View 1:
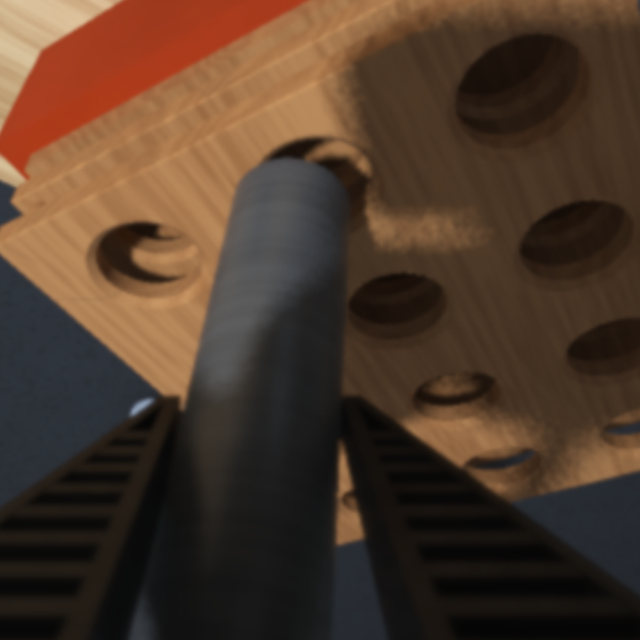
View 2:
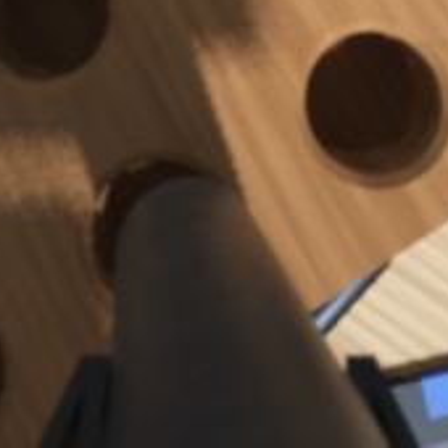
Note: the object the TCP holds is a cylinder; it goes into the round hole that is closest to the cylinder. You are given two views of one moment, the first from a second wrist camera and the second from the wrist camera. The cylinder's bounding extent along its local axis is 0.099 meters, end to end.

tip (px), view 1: (291, 206)
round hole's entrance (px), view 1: (316, 192)
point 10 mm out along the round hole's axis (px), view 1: (318, 221)
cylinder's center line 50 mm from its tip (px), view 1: (264, 401)
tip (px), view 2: (189, 254)
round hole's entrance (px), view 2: (158, 238)
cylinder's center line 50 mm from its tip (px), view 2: (222, 388)
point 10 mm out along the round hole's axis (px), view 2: (154, 256)
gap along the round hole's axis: 6 mm
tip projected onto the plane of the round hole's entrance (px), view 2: (190, 243)
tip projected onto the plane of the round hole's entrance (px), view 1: (290, 189)
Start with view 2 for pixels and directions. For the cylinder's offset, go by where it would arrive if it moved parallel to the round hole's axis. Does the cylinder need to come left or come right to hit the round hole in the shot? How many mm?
Left, 6 mm
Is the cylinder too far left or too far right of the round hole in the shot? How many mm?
Right, 6 mm
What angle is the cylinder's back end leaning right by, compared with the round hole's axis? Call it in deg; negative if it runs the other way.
+6
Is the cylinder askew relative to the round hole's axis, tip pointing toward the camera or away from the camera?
away
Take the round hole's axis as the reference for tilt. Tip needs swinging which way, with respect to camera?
Toward the camera.
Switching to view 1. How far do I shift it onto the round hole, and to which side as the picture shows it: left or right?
6 mm to the right
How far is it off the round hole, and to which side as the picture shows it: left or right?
6 mm to the left
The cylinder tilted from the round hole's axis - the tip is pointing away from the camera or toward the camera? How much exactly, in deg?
0°
